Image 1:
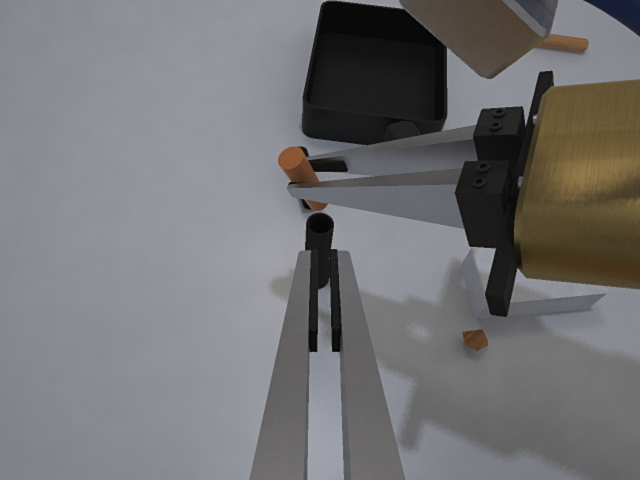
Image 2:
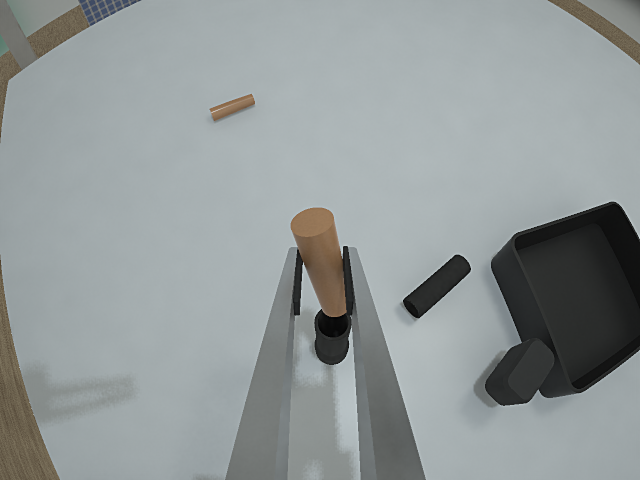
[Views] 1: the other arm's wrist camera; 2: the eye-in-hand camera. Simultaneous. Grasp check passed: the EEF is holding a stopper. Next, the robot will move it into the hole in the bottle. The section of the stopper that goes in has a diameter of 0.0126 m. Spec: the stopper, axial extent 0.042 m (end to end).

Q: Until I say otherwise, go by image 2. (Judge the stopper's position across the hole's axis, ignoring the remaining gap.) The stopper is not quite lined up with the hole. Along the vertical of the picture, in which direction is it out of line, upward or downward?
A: Upward
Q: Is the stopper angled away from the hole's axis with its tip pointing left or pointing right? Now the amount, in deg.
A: Right, 10°
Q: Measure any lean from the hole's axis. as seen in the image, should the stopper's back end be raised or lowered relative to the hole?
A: it should be lowered.
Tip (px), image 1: (319, 202)
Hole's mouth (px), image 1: (320, 223)
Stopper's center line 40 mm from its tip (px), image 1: (292, 160)
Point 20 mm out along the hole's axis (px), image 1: (321, 204)
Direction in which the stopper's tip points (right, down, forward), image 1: [0.32, 0.44, 0.84]
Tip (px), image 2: (335, 305)
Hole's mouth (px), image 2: (333, 322)
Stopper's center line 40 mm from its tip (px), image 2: (313, 227)
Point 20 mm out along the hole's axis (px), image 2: (333, 309)
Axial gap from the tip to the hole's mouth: 19.8 mm
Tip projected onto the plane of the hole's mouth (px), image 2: (334, 318)
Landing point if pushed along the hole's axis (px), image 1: (317, 221)
